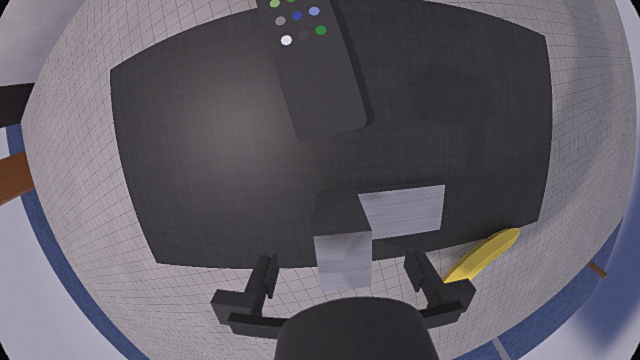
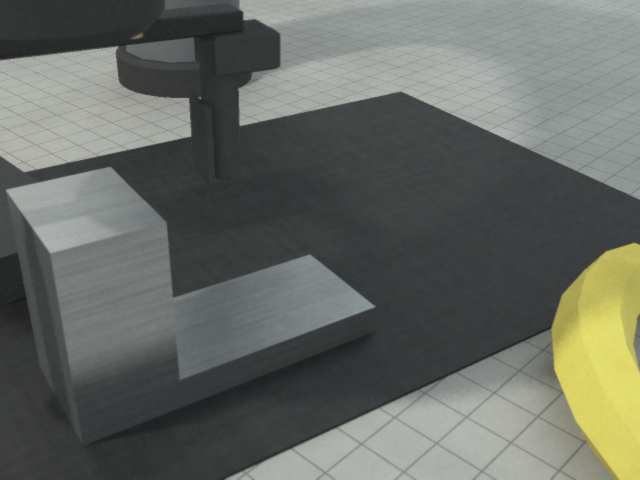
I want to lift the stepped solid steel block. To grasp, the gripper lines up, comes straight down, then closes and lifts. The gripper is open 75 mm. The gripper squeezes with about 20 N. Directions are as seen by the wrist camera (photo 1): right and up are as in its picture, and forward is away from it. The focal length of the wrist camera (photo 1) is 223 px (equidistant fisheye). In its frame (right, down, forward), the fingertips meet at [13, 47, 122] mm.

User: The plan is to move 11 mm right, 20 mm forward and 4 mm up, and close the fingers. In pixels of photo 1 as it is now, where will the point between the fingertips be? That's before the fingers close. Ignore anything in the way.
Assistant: [355, 245]

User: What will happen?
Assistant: It's held firmly, and lifts cleanly.

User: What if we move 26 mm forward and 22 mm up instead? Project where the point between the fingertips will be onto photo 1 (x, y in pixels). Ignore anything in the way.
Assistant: [339, 217]

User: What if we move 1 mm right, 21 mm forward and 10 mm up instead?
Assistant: [341, 236]

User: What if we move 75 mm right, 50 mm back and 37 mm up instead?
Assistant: [517, 202]

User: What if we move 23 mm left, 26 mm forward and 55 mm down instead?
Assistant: [307, 314]
